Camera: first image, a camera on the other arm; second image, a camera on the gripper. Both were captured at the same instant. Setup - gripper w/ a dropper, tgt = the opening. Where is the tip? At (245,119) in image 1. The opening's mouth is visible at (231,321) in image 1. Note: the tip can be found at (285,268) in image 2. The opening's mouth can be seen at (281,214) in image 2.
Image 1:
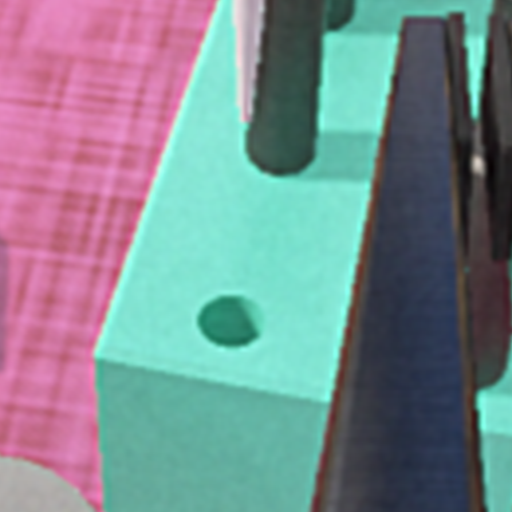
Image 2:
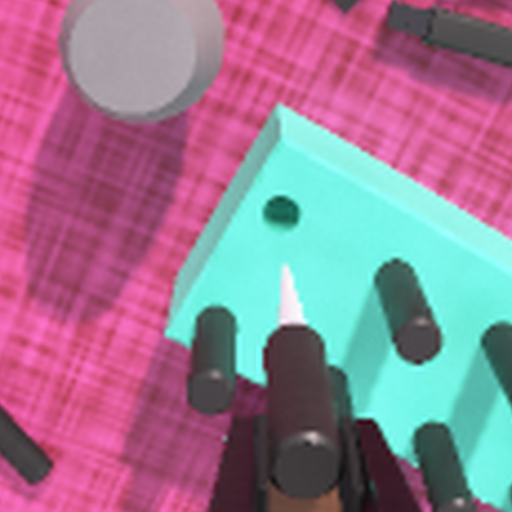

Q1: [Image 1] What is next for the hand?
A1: It's lined up and straight, so push it straight in.
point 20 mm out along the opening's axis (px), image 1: (234,229)
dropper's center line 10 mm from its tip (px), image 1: (246,63)
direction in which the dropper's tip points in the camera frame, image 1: [-0.07, 0.72, 0.70]
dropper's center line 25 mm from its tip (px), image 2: (289,307)
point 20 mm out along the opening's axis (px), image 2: (283,236)
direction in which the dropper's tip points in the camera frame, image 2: [0.00, -0.49, 0.87]
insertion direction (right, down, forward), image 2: [0.01, -0.49, 0.87]
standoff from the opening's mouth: 41.3 mm
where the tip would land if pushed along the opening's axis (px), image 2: (280,218)
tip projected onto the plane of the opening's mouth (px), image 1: (237,320)
